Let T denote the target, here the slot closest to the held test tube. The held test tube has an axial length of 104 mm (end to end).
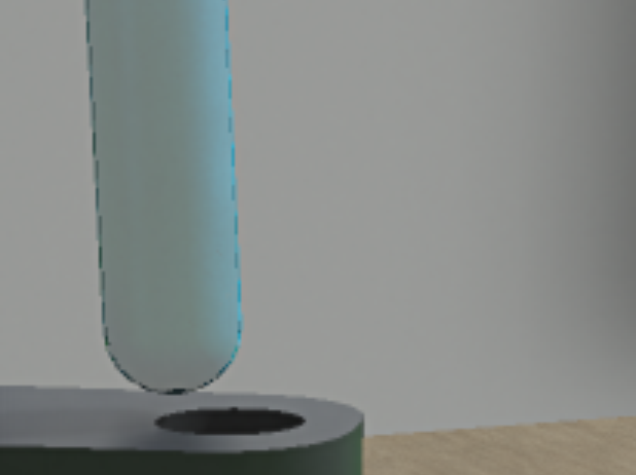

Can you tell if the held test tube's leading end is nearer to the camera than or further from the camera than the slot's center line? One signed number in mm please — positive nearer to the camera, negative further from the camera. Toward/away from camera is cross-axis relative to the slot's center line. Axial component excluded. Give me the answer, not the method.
-3.0

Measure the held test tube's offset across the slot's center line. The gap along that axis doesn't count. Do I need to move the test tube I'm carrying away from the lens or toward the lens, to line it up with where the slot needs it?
I need to move it toward the lens.

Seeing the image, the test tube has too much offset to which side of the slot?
The left

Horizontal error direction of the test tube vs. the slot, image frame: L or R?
L

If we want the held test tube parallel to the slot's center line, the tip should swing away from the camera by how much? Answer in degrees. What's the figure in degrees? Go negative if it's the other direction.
-2

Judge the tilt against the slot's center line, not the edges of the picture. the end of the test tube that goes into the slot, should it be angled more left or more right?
left

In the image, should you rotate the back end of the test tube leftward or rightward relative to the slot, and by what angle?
Rightward, 3°
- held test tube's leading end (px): [176, 391]
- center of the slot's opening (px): [230, 421]
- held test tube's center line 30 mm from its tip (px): [161, 87]
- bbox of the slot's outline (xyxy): [155, 407, 305, 435]
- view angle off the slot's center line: 79 degrees
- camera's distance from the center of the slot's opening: 26.2 cm
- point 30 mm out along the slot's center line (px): [232, 115]
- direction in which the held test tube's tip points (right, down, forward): [0.00, 0.99, 0.17]
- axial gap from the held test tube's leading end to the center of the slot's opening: 2.4 mm
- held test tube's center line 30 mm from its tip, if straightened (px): [178, 86]
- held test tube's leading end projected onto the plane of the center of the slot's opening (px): [176, 416]
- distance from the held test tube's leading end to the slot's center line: 5.9 mm
